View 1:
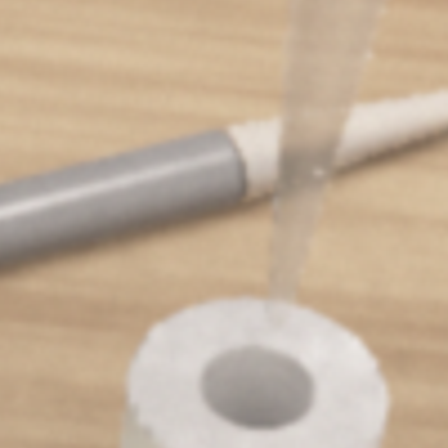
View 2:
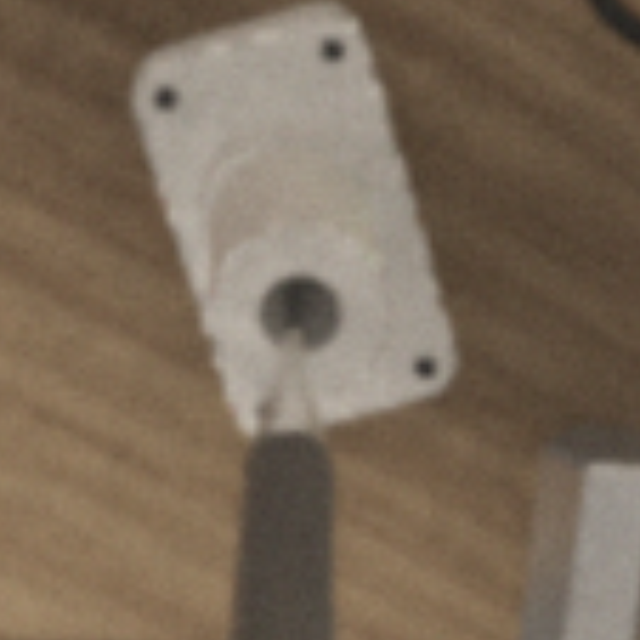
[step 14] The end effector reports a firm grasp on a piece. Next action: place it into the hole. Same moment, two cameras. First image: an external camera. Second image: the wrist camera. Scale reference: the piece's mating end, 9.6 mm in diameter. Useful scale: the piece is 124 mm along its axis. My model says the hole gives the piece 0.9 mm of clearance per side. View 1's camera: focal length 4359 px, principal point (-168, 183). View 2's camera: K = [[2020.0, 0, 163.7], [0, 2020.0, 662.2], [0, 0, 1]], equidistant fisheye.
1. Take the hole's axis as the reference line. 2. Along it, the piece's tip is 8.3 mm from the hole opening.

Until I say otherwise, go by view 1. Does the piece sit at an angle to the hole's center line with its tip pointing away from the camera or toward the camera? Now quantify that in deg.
Toward, 2°

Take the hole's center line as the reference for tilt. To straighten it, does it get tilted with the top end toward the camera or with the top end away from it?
Top toward

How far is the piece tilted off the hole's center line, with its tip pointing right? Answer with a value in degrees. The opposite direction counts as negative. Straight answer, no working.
-2

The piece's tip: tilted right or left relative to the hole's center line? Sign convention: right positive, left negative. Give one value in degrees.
-2

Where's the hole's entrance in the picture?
(257, 387)

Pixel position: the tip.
(275, 322)

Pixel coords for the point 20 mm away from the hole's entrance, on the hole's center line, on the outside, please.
(278, 241)

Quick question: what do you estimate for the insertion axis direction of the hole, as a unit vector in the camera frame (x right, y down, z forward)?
[-0.03, 0.72, 0.69]

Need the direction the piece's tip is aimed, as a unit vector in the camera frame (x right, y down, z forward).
[-0.06, 0.74, 0.67]

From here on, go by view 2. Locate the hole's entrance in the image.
(300, 314)

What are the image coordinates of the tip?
(293, 335)

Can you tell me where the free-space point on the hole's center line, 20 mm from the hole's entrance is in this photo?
(305, 362)

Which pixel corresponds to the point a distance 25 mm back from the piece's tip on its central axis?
(290, 401)

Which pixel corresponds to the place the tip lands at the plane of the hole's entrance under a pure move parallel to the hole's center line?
(291, 316)

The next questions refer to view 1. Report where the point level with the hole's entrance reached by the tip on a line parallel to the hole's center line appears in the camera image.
(267, 382)

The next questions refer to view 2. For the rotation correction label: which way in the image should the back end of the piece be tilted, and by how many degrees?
Right, 2°

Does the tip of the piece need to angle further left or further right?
Further left
